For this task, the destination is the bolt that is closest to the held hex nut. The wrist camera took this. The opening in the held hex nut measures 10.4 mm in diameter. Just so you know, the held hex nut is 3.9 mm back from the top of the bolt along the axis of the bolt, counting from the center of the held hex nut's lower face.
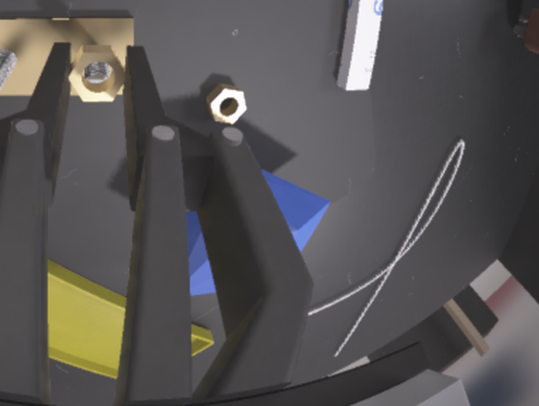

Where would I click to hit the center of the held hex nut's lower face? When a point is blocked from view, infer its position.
(96, 68)

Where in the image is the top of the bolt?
(98, 86)

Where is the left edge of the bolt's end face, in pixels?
(84, 87)

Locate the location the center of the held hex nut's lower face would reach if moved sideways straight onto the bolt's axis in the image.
(98, 90)

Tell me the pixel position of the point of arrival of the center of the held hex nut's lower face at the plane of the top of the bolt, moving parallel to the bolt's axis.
(95, 64)

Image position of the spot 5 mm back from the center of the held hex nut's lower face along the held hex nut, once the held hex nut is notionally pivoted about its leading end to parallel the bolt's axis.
(96, 73)

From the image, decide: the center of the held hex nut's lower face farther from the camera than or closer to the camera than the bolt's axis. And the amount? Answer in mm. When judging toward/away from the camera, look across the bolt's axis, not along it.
Closer, 8.0 mm

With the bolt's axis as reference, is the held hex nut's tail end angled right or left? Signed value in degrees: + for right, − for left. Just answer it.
3

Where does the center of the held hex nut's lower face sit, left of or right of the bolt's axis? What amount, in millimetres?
Left, 0.1 mm
